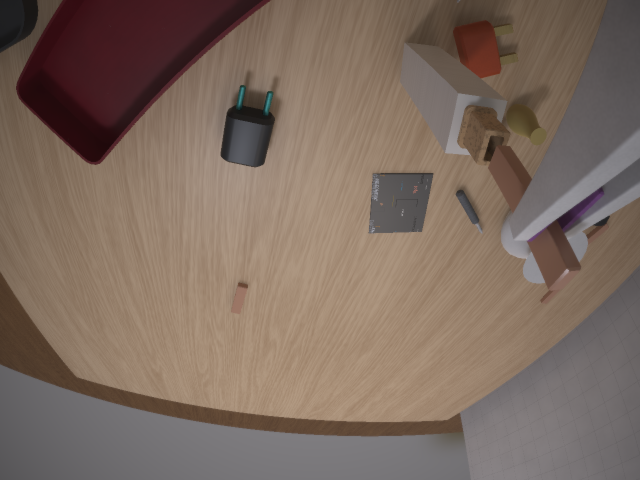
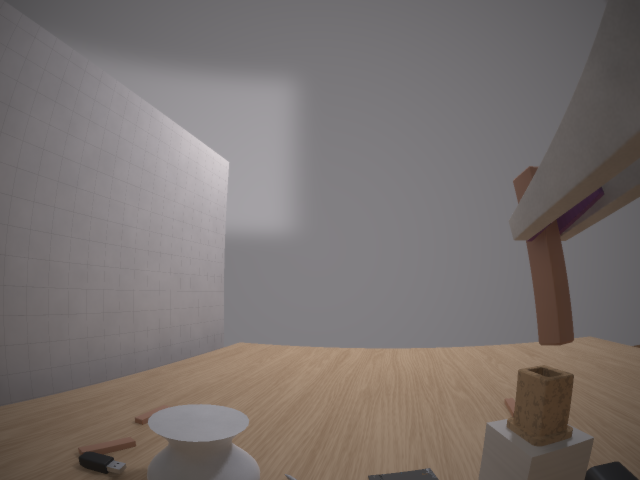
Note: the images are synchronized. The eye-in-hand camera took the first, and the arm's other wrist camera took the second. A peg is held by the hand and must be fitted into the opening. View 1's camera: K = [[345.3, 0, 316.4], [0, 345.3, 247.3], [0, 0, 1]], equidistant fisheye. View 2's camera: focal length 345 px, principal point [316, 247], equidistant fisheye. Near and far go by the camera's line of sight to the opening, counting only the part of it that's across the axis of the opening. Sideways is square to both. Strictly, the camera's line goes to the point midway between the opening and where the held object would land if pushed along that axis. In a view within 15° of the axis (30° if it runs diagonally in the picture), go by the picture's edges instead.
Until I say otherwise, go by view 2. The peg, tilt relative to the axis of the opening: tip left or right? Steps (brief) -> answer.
Tip at [556, 343]
50 mm back along its center line: [530, 186]
If it were straight, that would be at [547, 180]
The difference has a component of 18.0 px left
At about 2.94 px/mm, that's 18.0 / 2.94 = 6.1 mm
Its tail end leans asin(6.1 / 50) = 7° that way, so its tip points right
Answer: Right

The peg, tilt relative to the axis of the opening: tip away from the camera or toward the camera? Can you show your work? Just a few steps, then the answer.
If it were straight, the peg would be seen about 80° from end-on
It's seen about 84° from end-on
Its tail end leans 84 - 80 = 4° away from the camera, so its tip points toward the camera
Answer: Toward
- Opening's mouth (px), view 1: [493, 149]
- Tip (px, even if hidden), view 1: [498, 156]
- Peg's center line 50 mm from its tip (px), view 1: [559, 266]
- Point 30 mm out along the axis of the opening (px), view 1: [527, 194]
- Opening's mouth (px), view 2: [545, 371]
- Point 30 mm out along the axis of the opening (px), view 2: [547, 273]
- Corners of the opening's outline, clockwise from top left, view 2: [527, 369], [542, 366], [564, 373], [548, 377]
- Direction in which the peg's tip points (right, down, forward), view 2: [0.05, 0.97, -0.24]
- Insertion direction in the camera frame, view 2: [0.00, 0.99, -0.12]
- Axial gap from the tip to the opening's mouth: 8.6 mm
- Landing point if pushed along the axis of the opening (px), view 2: [554, 371]
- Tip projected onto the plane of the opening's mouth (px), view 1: [489, 145]
